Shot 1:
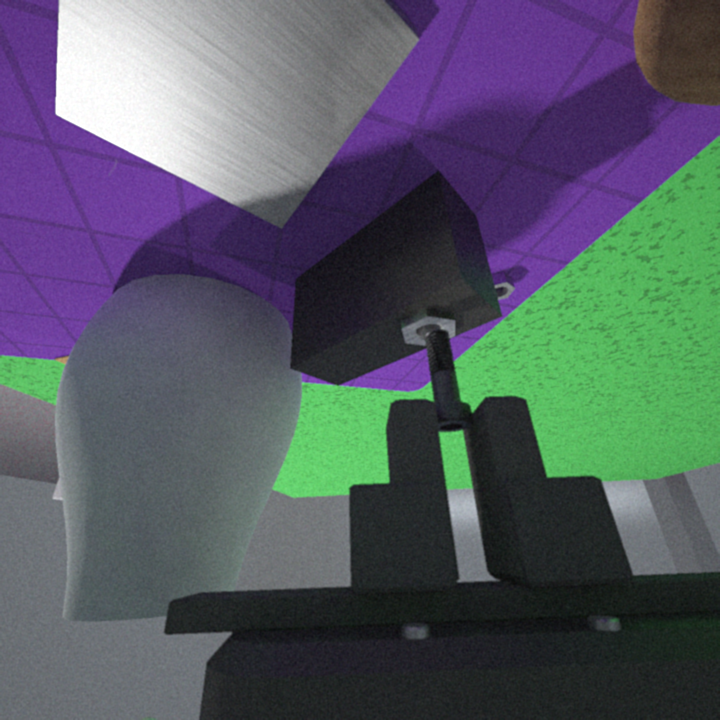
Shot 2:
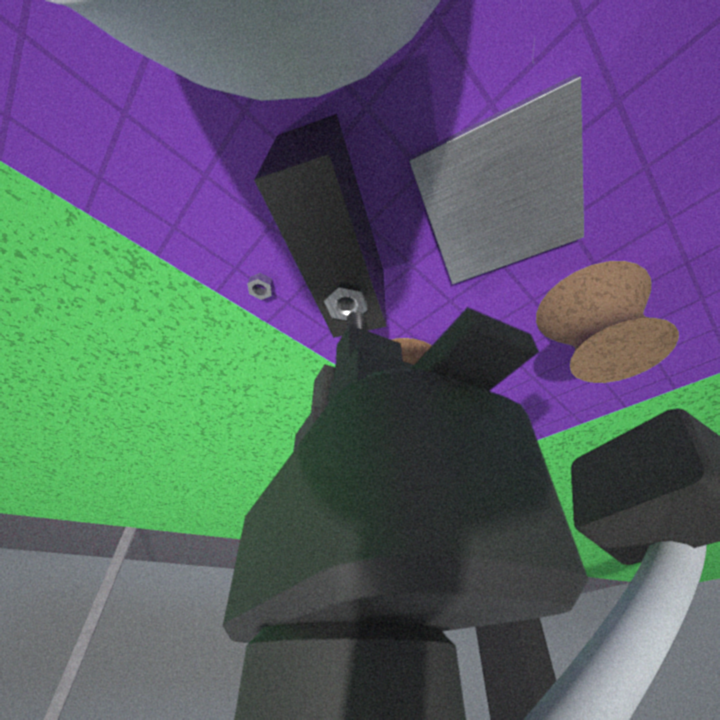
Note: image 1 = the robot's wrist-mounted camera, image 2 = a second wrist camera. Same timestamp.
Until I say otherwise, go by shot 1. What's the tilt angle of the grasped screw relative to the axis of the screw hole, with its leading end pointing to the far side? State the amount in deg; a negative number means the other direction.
1
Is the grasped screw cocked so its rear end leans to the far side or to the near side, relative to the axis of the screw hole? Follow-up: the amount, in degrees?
1° to the near side
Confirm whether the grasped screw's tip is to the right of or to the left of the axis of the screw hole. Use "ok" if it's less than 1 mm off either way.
right
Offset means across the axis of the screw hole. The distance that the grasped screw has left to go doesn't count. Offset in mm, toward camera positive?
4.8 mm
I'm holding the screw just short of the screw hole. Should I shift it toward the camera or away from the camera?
I should shift it away from the camera.
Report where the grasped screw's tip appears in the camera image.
(436, 334)
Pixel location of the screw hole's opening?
(429, 332)
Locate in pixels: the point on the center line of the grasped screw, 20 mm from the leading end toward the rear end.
(445, 392)
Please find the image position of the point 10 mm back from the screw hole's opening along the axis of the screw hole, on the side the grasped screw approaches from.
(432, 358)
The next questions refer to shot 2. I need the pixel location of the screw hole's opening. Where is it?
(346, 305)
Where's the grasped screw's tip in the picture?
(355, 317)
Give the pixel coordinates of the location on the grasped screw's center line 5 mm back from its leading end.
(355, 324)
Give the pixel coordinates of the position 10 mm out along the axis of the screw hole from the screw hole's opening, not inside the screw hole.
(345, 320)
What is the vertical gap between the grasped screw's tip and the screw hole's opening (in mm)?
4.2
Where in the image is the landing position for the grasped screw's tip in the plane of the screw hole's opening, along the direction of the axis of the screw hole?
(355, 311)
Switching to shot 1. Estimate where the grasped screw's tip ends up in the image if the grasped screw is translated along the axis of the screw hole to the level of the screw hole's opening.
(435, 323)
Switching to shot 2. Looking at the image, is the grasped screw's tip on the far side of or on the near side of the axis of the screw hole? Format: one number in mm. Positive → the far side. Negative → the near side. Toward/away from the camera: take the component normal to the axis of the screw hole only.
3.0
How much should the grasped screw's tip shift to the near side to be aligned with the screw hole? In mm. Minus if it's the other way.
3.0
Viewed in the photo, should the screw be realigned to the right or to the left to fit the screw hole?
Left
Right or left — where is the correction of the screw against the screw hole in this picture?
Left
